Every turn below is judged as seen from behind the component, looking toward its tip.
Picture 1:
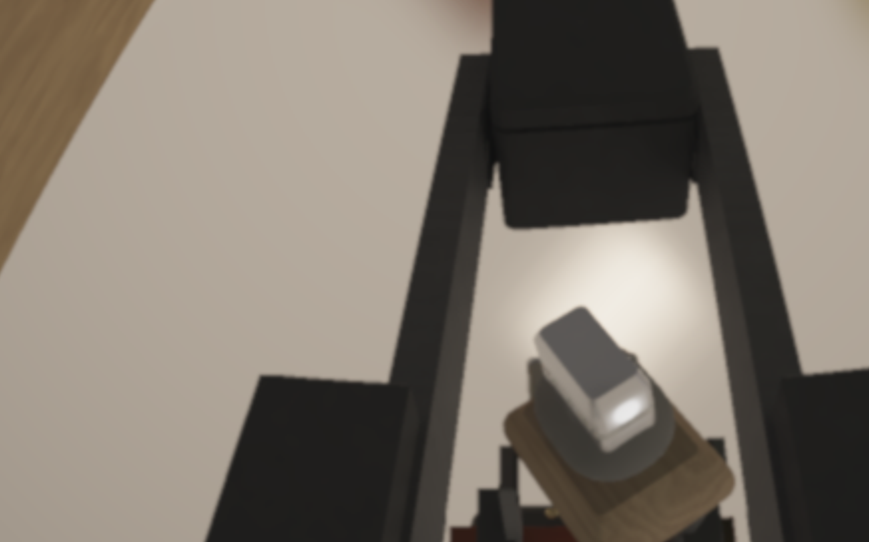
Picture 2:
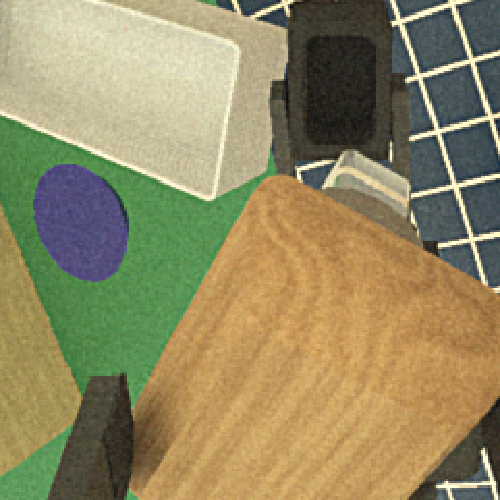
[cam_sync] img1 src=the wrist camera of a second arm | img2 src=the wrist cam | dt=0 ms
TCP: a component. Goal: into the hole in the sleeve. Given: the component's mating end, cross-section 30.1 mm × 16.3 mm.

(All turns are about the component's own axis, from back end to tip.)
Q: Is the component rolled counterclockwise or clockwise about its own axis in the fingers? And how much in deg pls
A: clockwise, 30 degrees
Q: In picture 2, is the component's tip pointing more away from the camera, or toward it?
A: away
